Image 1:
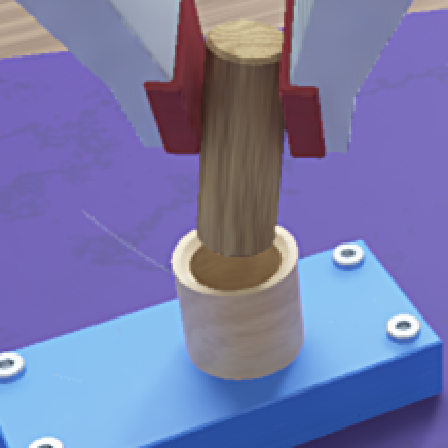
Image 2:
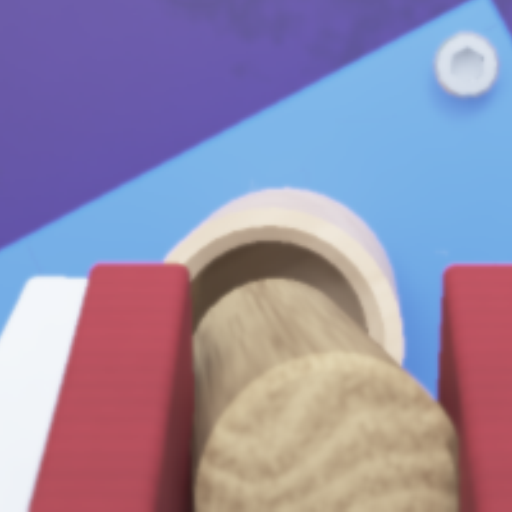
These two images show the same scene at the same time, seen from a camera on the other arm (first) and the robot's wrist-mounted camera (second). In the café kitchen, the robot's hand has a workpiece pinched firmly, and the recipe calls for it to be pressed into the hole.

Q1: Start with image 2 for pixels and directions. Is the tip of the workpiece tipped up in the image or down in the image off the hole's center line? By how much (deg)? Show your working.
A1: Tip at [274, 369]
30 mm back along its center line: [314, 455]
If it were straight, that would be at [237, 481]
The difference has a component of 24.8 px up in the image
At about 18.07 px/mm, that's 24.8 / 18.07 = 1.4 mm
Its back end leans asin(1.4 / 30) = 3° that way, so its tip points down in the image
So: down, 3°
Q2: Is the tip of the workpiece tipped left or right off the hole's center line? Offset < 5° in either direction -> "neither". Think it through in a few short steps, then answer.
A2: Tip at [274, 369]
30 mm back along its center line: [314, 455]
If it were straight, that would be at [237, 481]
The difference has a component of 76.1 px right
At about 17.2 px/mm, that's 76.1 / 17.2 = 4.4 mm
Its back end leans asin(4.4 / 30) = 8° that way, so its tip points left
So: left
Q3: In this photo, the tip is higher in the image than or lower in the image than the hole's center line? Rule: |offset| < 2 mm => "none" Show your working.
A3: Tip at [274, 369], hole at [268, 345]
Gap along the axis ≈ 5.2 mm
Pushed straight in, it lands at [278, 356]
Its miss has a component of 10.7 px down in the image
Scale that way ≈ 12.31 px/mm
Offset = 10.7 / 12.31 = 0.9 mm
So: none
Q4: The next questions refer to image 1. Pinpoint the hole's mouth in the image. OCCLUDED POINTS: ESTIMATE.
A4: [234, 255]
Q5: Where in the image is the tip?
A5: [236, 236]
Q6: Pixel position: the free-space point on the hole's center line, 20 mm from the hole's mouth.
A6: [223, 165]
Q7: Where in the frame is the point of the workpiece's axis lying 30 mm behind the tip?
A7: [245, 91]
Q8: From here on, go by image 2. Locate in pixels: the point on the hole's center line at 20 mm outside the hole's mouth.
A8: [247, 402]
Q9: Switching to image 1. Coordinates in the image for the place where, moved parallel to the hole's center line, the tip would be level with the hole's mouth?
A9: [238, 258]
